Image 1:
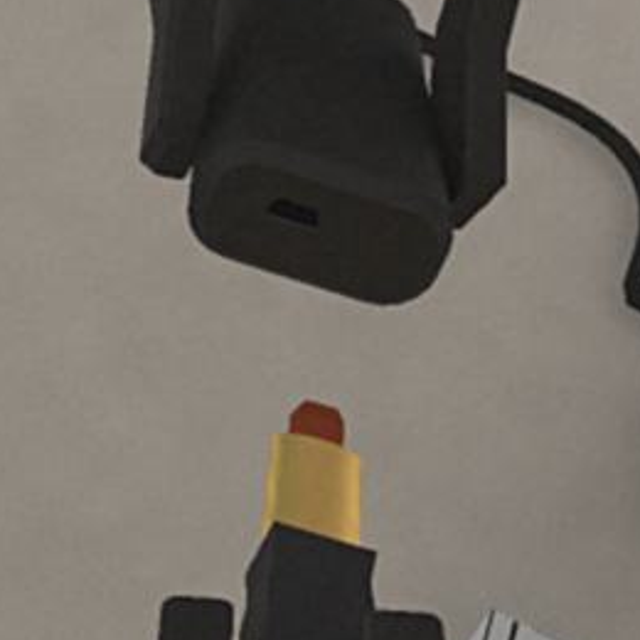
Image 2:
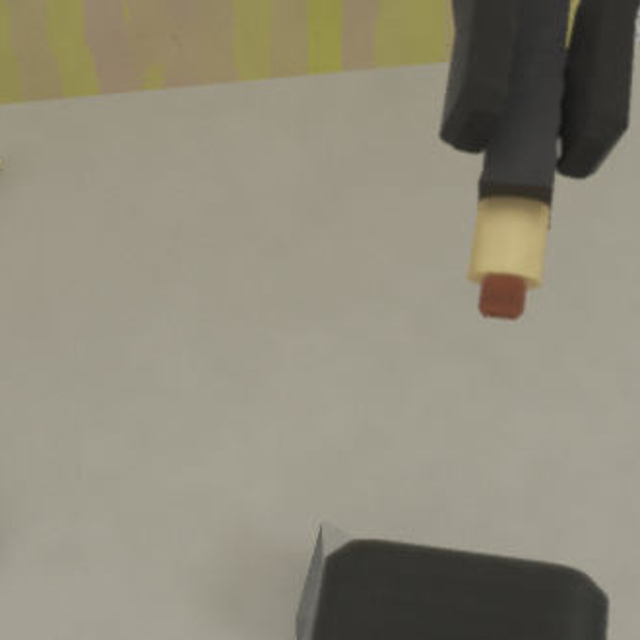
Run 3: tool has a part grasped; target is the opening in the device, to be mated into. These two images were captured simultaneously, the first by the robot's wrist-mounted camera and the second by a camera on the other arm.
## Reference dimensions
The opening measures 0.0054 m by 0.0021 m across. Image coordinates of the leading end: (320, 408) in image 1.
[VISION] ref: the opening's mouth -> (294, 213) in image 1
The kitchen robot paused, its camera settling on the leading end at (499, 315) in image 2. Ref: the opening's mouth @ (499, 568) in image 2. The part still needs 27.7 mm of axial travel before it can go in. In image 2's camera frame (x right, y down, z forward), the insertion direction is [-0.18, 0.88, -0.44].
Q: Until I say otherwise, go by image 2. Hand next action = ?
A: Tilt the part's rear end 11° toward the viewer, pivoting on its leading end. Move the part 2.8 mm to the right and 2.1 mm toward the viewer. Then push it straight in.
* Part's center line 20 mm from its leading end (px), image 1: (307, 608)
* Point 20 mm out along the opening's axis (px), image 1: (295, 327)
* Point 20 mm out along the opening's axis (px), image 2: (520, 376)
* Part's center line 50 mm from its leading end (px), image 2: (539, 14)
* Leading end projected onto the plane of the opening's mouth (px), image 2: (469, 570)
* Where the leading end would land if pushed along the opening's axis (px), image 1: (314, 238)
